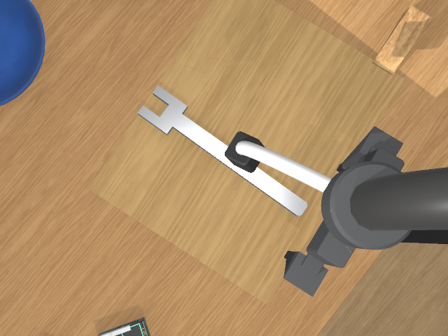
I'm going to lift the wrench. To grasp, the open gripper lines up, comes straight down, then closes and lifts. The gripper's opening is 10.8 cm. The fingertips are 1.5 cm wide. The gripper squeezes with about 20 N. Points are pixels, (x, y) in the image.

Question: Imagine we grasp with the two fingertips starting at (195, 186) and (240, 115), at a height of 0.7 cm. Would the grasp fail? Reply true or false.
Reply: false
